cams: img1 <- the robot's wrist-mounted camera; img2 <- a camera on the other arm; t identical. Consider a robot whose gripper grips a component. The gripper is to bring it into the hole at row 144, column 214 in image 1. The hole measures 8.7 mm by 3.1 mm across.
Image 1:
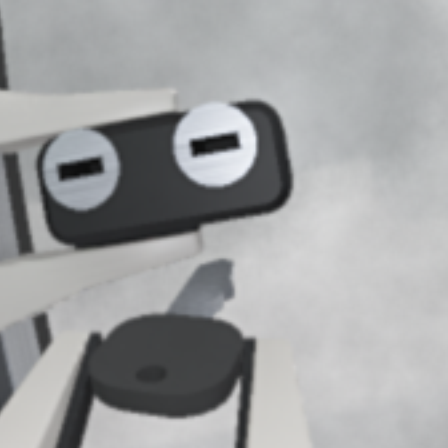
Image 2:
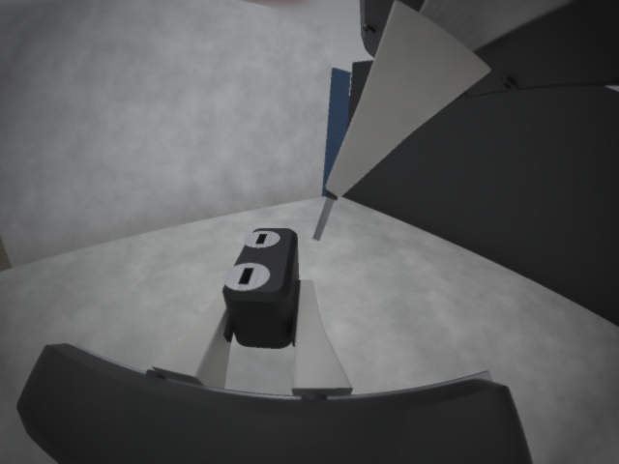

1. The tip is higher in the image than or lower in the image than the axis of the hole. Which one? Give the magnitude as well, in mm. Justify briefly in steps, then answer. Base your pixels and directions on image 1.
Tip at x=227, y=266, hole at x=214, y=144
Gap along the axis ≈ 0.7 mm
Pushed straight in, it lands at x=227, y=265
Its miss has a component of 121.7 px toward the bottom of the picture
Scale that way ≈ 5.87 px/mm
Offset = 121.7 / 5.87 = 20.7 mm
Answer: lower, 20.7 mm
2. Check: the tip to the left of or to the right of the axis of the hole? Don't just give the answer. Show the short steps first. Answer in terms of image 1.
Tip at x=227, y=266, hole at x=214, y=144
Gap along the axis ≈ 0.7 mm
Pushed straight in, it lands at x=227, y=265
Its miss has a component of 12.3 px right
Scale that way ≈ 5.82 px/mm
Offset = 12.3 / 5.82 = 2.1 mm
Answer: right
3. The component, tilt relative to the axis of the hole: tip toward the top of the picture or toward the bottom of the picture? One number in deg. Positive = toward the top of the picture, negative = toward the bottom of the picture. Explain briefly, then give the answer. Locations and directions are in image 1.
Tip at x=227, y=266
30 mm back along its center line: x=168, y=361
If it were straight, that would be at x=202, y=299
The difference has a component of 66.3 px toward the bottom of the picture
At about 7.43 px/mm, that's 66.3 / 7.43 = 8.9 mm
Its rear end leans asin(8.9 / 30) = 17° that way, so its tip points toward the top of the picture
Answer: 17
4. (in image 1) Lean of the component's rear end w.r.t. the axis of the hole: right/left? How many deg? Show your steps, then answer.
Tip at x=227, y=266
30 mm back along its center line: x=168, y=361
If it were straight, that would be at x=202, y=299
The difference has a component of 38.9 px left
At about 7.56 px/mm, that's 38.9 / 7.56 = 5.1 mm
Its rear end leans asin(5.1 / 30) = 10° that way, so its tip points right
Answer: left, 10 deg
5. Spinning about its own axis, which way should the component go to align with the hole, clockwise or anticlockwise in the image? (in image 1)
It should go anticlockwise.
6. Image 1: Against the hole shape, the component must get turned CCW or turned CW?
CCW
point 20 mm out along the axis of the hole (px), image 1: x=197, y=139
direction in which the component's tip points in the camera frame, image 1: [0.16, -0.31, 0.94]
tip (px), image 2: x=316, y=239
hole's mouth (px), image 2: x=261, y=238
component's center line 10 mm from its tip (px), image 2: x=323, y=217
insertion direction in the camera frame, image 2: [0.00, 0.91, 0.41]
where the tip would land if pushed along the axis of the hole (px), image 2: x=316, y=240
